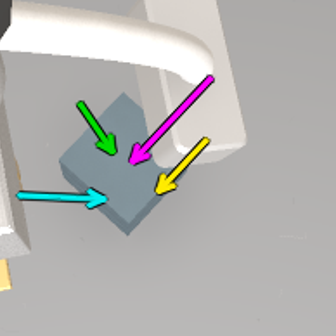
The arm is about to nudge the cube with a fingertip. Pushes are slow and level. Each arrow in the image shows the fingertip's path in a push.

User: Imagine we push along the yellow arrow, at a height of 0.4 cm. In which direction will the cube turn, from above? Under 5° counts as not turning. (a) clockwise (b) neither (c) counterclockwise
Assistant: a
